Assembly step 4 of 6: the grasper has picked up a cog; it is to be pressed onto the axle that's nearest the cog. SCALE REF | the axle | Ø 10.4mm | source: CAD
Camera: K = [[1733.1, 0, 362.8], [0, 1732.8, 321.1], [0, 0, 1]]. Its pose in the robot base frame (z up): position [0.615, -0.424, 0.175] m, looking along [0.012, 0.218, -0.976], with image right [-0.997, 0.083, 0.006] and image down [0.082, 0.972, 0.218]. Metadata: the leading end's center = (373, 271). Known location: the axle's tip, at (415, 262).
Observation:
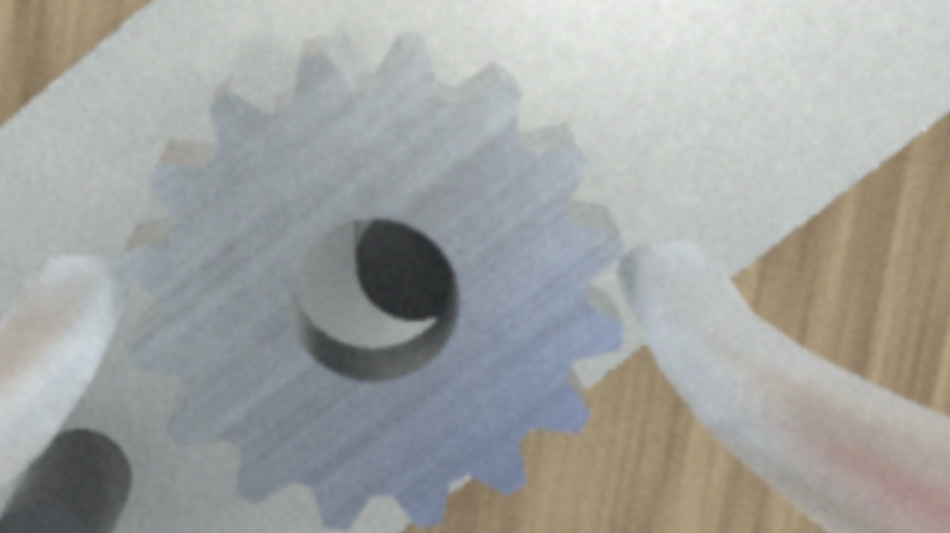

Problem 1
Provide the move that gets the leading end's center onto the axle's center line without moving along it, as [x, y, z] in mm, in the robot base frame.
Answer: [-3.7, 0.4, 0.0]
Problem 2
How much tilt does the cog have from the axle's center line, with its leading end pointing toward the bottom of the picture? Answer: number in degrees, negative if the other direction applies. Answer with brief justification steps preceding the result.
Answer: Leading end at (373, 271)
10 mm back along its center line: (374, 307)
If it were straight, that would be at (374, 295)
The difference has a component of 12.4 px toward the bottom of the picture
At about 12.49 px/mm, that's 12.4 / 12.49 = 1.0 mm
Its rear end leans asin(1.0 / 10) = 6° that way, so its leading end points toward the top of the picture
So: -6
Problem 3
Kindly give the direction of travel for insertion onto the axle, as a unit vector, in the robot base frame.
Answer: [0.00, 0.00, -1.00]
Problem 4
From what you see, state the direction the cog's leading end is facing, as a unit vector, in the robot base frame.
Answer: [-0.01, -0.10, -1.00]
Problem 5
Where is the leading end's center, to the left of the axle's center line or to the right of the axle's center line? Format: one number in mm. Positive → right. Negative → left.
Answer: -3.7
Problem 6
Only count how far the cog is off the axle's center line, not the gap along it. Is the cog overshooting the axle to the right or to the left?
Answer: left
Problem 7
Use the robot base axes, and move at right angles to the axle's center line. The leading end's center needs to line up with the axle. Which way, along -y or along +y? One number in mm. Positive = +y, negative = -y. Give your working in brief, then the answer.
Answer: Move right ≈ 3.7 mm, along [-1.00, 0.08, 0.00]
Move toward the bottom of the picture ≈ 0.1 mm, along [0.08, 1.00, 0.00]
y: 3.7 × 0.08 + 0.1 × 1.0 = 0.4 mm
So: 0.4
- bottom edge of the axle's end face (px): (415, 321)
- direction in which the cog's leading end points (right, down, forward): [0.00, -0.31, 0.95]
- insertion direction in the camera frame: [-0.01, -0.22, 0.98]
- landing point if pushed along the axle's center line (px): (372, 261)
